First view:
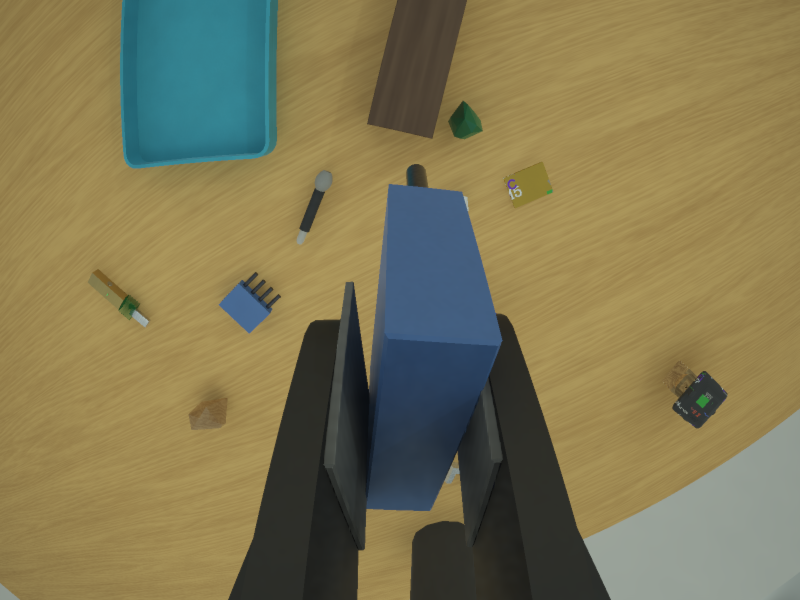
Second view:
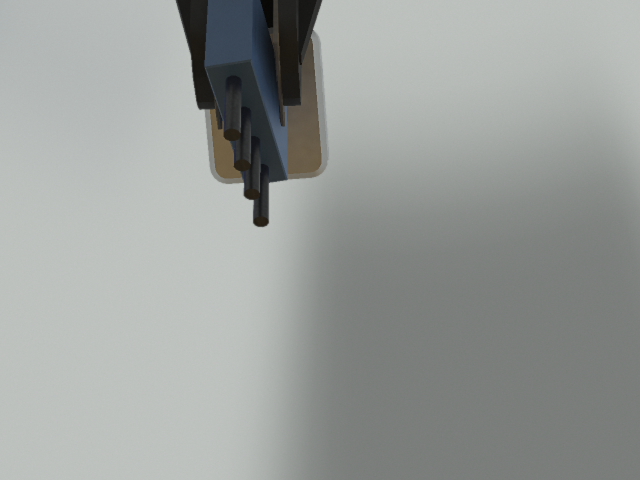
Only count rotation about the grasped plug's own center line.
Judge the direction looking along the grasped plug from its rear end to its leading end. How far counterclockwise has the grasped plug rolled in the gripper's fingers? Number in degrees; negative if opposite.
-9
